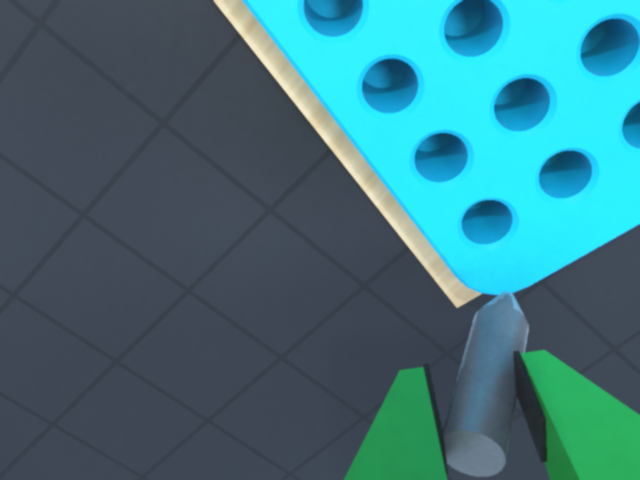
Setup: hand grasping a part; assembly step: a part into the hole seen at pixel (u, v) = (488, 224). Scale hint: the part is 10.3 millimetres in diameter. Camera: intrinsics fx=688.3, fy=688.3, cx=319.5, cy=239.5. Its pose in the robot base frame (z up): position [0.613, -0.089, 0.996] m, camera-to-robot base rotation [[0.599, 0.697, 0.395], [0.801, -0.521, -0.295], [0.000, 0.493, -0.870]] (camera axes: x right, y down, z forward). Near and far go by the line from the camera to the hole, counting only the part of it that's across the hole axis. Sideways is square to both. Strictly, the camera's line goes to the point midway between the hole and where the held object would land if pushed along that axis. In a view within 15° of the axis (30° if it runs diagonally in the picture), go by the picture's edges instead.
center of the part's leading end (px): (507, 296)
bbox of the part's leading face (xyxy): [500, 290, 513, 301]
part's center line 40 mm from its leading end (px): (472, 451)
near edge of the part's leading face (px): (505, 291)
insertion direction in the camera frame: [0.00, -0.49, 0.87]
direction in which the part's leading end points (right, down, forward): [0.35, -0.54, 0.77]
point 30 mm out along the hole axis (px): (523, 304)
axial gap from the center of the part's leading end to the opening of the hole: 17.1 mm
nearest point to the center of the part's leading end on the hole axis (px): (506, 266)
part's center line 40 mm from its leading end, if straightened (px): (570, 447)
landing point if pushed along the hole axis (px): (488, 252)
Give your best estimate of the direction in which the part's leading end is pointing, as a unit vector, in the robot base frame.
[0.13, 0.33, -0.93]
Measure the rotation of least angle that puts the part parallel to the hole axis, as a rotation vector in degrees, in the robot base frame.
[-19, 8, 0]
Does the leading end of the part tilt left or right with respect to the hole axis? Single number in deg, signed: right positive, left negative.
20
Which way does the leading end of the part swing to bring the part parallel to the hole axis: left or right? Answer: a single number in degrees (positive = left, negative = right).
20
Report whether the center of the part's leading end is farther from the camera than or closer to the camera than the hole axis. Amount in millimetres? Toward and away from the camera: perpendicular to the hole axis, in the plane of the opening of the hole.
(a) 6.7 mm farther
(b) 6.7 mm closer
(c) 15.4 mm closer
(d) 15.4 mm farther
a
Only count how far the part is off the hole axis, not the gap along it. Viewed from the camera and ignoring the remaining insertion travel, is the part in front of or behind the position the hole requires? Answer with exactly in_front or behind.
behind
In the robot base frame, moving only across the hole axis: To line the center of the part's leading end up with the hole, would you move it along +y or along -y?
+y
